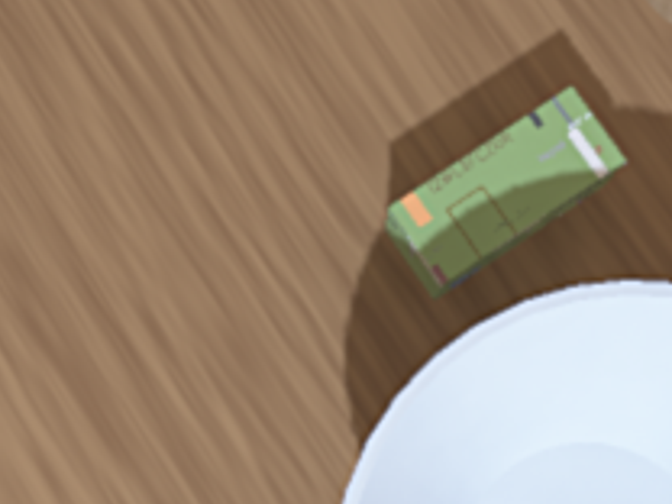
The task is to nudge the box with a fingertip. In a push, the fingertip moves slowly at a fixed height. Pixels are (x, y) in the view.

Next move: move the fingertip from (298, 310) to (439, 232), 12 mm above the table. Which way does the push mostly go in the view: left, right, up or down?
right

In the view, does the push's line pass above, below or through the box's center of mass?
Through it

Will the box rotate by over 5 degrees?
No.
